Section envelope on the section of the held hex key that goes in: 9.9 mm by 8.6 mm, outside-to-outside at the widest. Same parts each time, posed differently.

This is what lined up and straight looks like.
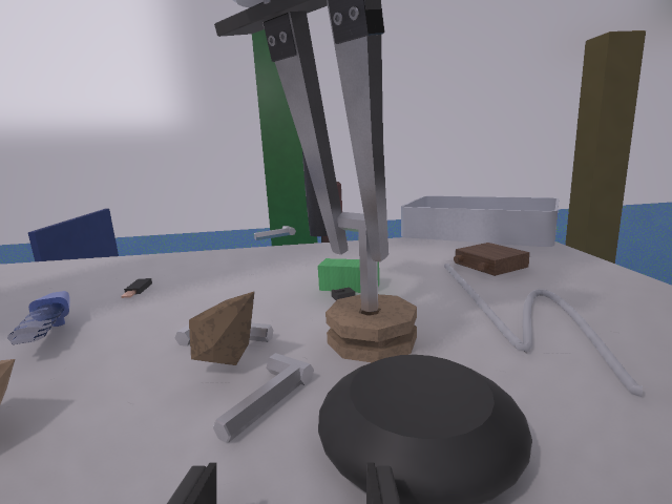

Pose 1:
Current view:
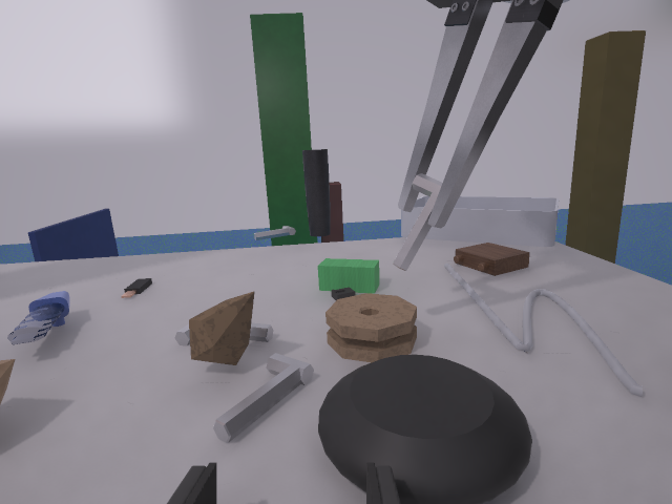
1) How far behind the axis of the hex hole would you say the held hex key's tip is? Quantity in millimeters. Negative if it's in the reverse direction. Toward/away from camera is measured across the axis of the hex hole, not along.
17
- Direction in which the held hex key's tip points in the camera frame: [-0.46, 0.87, 0.17]
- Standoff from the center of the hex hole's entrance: 19 mm

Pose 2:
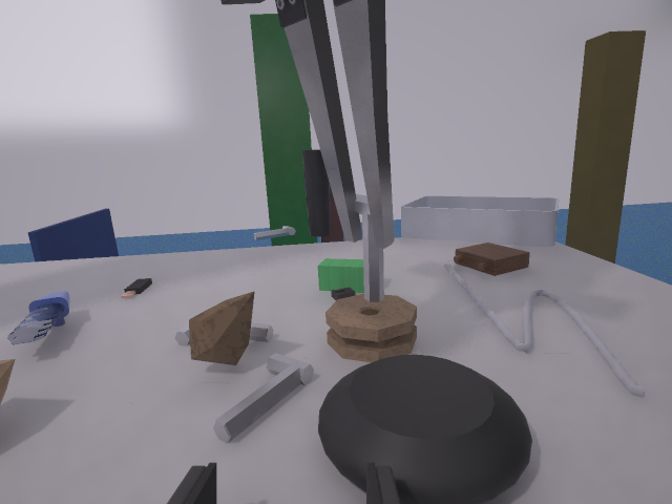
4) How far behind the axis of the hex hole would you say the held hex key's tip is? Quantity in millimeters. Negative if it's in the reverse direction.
-12
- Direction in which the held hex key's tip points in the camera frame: [0.04, 0.96, 0.27]
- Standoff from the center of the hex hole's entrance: 11 mm

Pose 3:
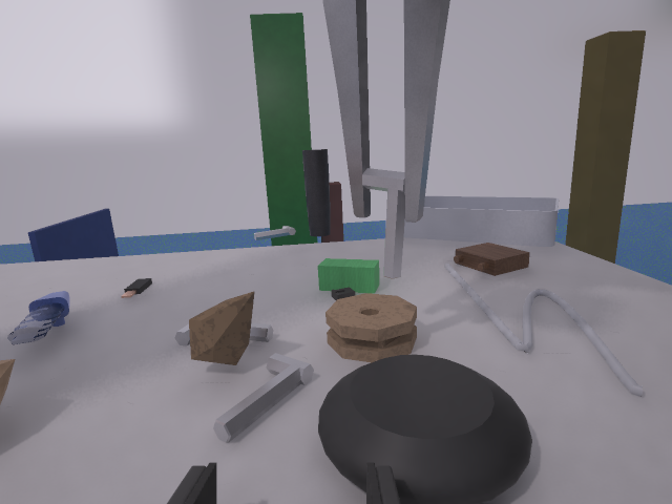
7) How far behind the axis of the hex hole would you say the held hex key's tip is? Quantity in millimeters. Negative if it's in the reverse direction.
-8
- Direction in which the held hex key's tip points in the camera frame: [-0.01, 0.93, 0.35]
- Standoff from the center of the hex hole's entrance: 23 mm

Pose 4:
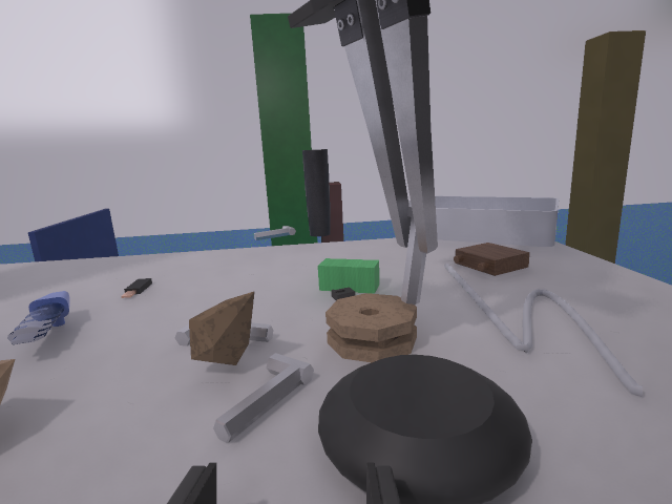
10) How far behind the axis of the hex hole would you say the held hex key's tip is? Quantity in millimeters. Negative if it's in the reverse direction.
-2
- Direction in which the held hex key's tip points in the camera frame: [-0.08, 0.97, 0.22]
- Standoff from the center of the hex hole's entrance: 6 mm

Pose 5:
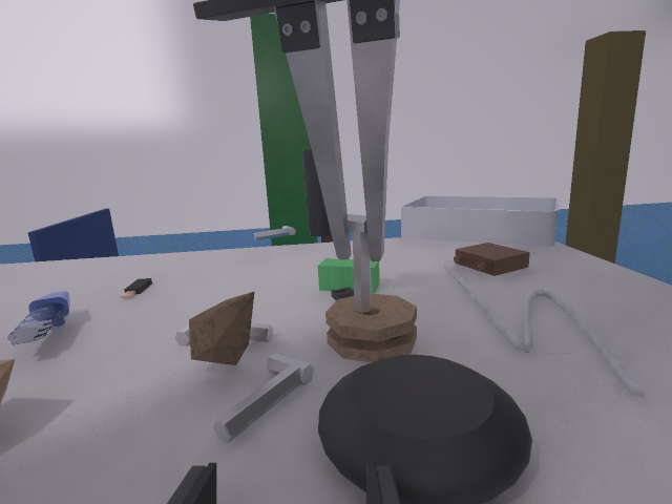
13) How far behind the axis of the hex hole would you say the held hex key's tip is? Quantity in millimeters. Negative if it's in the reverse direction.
1
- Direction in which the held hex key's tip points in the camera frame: [0.03, 0.96, 0.26]
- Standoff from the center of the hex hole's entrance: 0 mm

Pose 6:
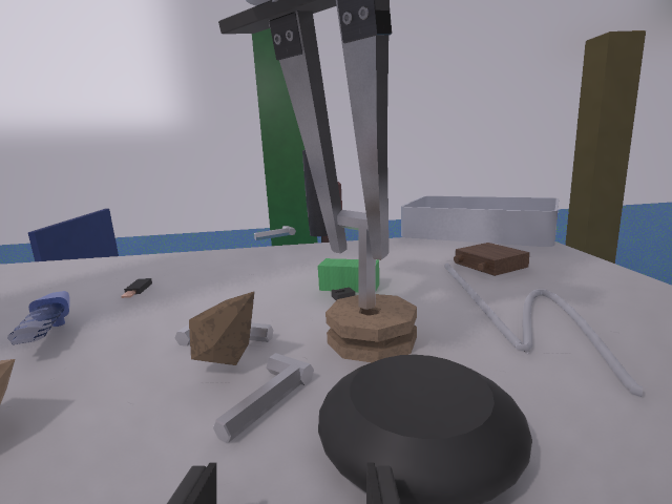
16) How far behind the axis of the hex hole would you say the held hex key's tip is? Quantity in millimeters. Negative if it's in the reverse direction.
3
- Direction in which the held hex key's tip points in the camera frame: [0.02, 0.96, 0.29]
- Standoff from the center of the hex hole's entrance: 1 mm

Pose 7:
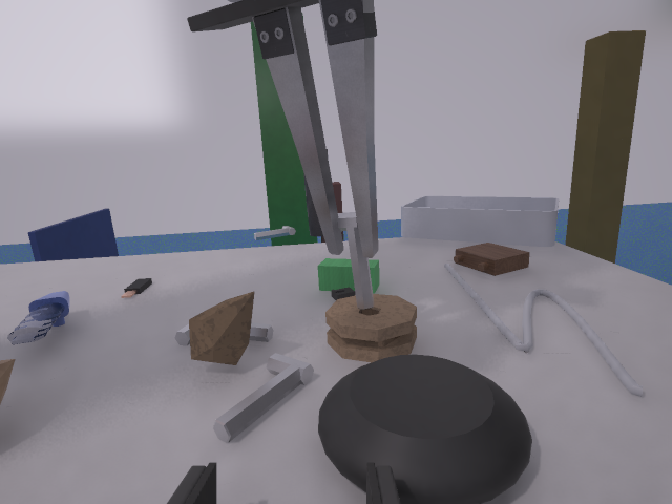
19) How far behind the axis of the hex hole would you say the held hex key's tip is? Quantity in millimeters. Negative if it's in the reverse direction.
1
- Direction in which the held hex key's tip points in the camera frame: [0.14, 0.98, 0.16]
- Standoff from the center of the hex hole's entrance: 2 mm
